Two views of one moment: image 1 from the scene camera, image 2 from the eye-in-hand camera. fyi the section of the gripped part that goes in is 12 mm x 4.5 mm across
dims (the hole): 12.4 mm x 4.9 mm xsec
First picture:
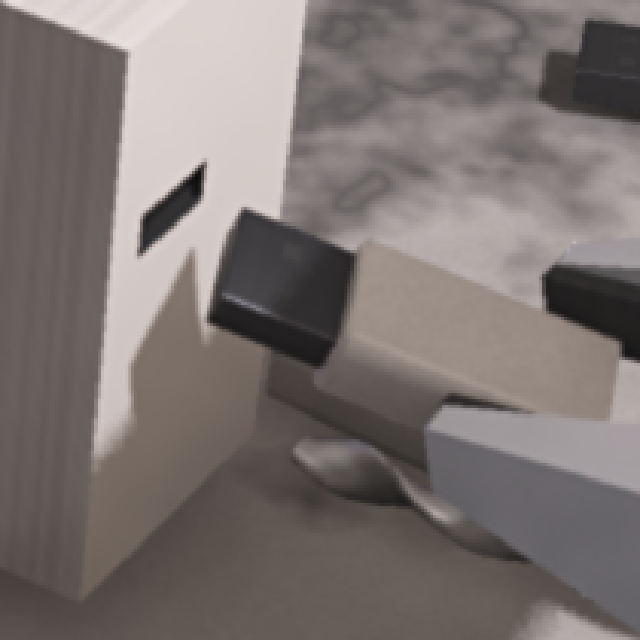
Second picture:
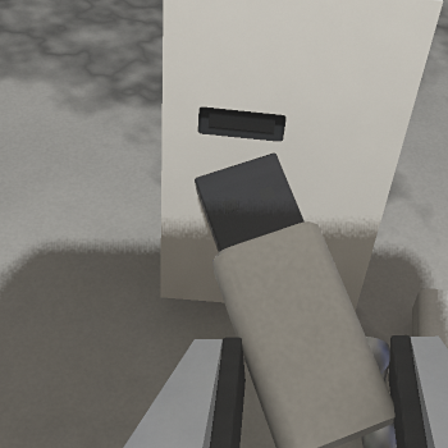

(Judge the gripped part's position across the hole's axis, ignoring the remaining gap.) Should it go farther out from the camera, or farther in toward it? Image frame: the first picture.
Farther in toward the camera, 2.0 mm.
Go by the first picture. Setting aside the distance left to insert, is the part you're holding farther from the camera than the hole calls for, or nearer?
Farther
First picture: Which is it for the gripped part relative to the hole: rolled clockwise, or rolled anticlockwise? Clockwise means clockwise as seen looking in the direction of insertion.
anticlockwise
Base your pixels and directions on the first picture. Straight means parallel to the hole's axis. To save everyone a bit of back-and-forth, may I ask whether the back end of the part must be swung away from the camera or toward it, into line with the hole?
Toward
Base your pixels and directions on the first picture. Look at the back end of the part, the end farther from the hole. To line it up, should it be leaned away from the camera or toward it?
Toward it
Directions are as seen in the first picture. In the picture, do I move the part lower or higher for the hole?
Move it higher in the picture.
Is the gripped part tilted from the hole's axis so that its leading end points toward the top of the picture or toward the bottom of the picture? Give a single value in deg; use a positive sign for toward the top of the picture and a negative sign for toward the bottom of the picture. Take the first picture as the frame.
0.7
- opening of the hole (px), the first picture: (172,208)
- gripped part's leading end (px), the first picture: (223,264)
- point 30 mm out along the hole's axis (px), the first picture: (452,319)
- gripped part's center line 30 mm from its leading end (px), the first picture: (508,381)
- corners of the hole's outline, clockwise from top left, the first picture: (140,216), (207,157), (202,201), (136,260)
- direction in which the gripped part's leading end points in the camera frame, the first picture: [-0.92, -0.35, -0.17]
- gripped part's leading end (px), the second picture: (235,171)
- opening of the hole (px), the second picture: (241,124)
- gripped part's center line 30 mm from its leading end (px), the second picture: (313,371)
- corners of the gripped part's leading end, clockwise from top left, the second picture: (193,177), (275,151), (275,165), (196,191)
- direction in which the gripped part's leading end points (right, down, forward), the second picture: [-0.36, -0.85, 0.38]
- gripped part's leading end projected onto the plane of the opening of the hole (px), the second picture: (238,143)
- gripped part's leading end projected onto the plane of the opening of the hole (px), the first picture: (167,241)
